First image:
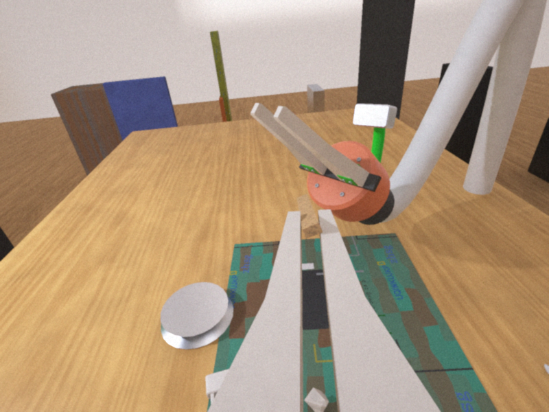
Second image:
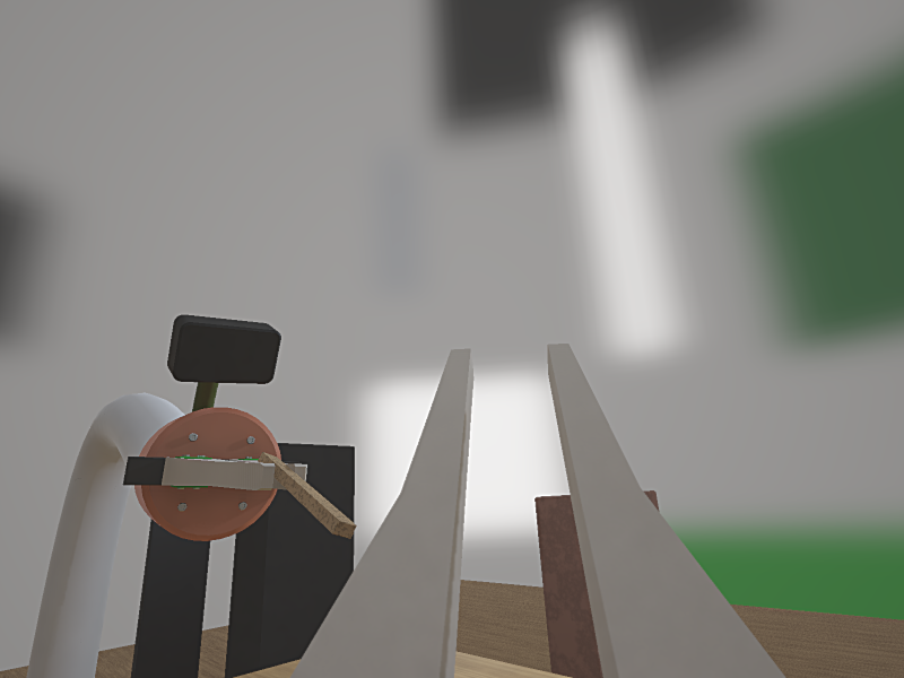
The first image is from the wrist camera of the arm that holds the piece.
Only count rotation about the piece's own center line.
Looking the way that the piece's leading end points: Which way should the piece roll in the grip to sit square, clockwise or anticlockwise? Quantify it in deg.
Clockwise, 18 degrees

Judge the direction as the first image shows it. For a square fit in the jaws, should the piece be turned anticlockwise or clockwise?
Clockwise
